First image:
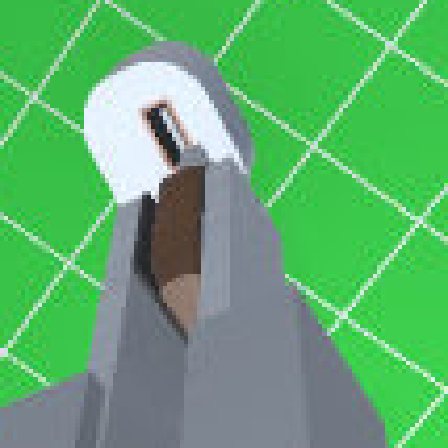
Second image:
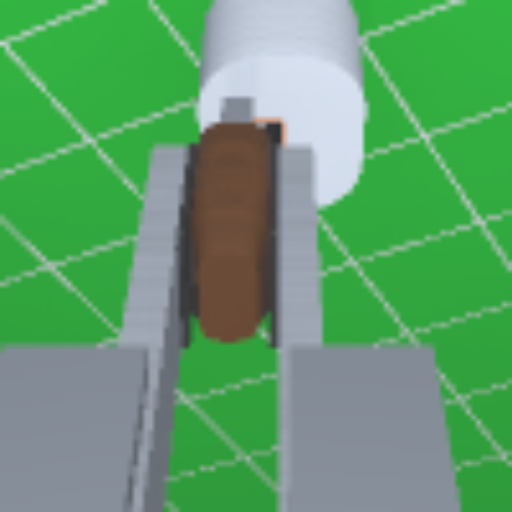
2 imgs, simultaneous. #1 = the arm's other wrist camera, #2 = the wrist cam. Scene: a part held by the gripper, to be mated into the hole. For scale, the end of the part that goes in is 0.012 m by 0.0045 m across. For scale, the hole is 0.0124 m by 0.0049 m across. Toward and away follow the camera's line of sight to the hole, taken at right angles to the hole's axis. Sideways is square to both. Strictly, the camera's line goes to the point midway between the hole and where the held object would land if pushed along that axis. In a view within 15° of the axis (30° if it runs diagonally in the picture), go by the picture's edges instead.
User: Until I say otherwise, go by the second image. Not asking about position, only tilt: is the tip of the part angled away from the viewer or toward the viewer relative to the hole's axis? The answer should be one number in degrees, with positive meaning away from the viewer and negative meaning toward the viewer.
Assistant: +14

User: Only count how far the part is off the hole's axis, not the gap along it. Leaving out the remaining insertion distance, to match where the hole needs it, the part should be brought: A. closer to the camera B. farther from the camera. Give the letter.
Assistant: B

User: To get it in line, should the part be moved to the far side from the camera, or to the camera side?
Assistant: To the far side from the camera, 8.3 mm.

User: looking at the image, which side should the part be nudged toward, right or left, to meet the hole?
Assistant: right

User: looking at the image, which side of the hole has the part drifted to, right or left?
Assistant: left

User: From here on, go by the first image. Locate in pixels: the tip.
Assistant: [205, 171]

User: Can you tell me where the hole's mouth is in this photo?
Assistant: [169, 134]

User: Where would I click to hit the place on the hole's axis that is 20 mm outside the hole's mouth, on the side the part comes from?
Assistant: [147, 171]

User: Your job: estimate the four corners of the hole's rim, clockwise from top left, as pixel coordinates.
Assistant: [142, 112], [165, 101], [195, 157], [173, 168]

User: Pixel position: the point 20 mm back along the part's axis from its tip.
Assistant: [201, 237]

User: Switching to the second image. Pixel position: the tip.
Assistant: [237, 129]

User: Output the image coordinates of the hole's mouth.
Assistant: [265, 149]

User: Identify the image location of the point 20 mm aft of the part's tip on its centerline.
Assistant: [233, 210]

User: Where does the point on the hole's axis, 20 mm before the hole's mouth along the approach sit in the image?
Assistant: [263, 254]

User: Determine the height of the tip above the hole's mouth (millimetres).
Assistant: 3.7

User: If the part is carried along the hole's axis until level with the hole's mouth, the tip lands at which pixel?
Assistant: [238, 111]

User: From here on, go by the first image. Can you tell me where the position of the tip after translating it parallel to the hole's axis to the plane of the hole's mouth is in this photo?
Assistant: [208, 164]
